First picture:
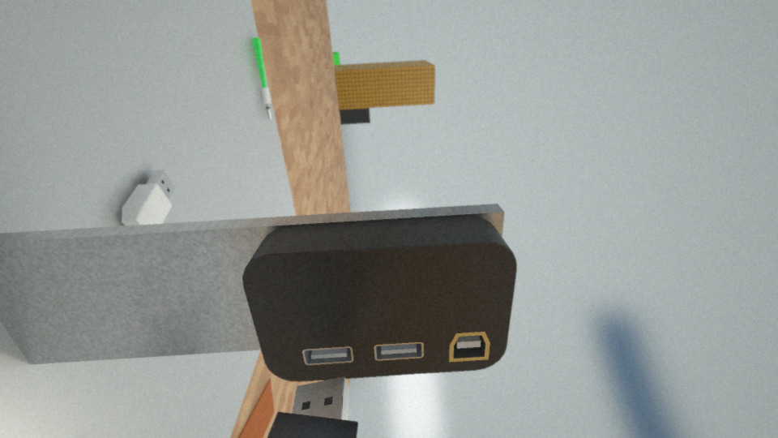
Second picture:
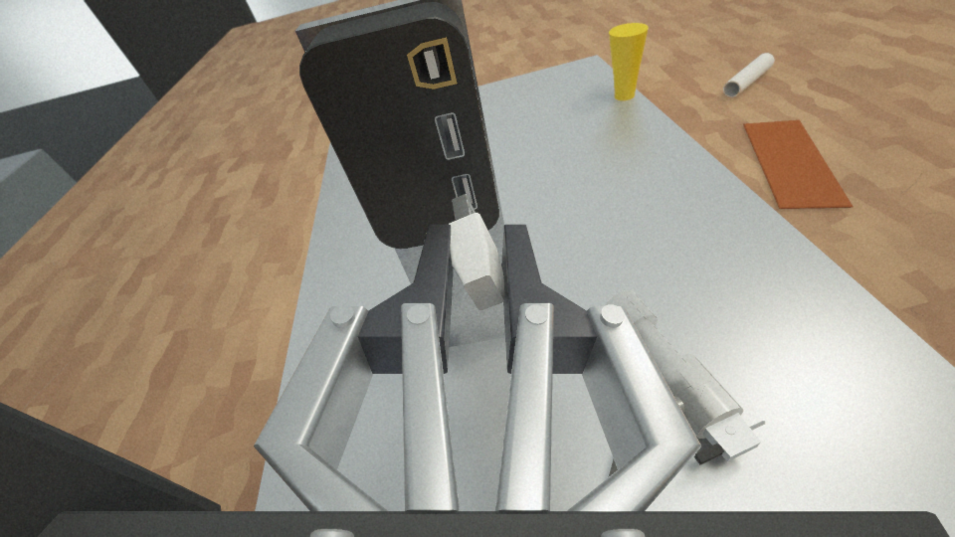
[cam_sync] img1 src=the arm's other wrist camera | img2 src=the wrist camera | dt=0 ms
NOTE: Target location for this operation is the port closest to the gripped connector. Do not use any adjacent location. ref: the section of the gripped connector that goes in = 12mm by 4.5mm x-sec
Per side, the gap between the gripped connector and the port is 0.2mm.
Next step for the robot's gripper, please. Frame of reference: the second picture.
Swing the gripped connector's tail end 4 degrees left, pivoting on its tip. Twist it 11 degrees clockwise, as seen from its tail end. Then guide it straight in.
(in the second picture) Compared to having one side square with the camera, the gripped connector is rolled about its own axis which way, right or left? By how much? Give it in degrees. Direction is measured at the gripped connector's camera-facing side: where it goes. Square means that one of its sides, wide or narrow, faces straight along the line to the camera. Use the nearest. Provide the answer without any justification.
13 degrees left
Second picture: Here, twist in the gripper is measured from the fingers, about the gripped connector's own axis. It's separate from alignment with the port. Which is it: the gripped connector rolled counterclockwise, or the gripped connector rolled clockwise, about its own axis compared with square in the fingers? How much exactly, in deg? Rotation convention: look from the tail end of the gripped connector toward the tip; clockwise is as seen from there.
22 degrees counterclockwise
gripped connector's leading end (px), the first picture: (323, 386)
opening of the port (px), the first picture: (328, 355)
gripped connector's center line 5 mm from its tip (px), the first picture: (320, 406)
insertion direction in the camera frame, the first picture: [-0.03, -0.42, 0.91]
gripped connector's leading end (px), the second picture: (466, 211)
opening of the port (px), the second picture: (464, 193)
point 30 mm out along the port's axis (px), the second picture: (471, 260)
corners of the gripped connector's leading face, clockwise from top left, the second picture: (451, 199), (465, 193), (481, 223), (467, 229)
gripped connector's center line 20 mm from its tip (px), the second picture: (476, 256)
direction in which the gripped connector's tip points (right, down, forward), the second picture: [-0.14, -0.67, 0.73]
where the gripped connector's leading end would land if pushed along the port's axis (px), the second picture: (464, 193)
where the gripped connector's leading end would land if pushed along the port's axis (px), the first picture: (328, 355)
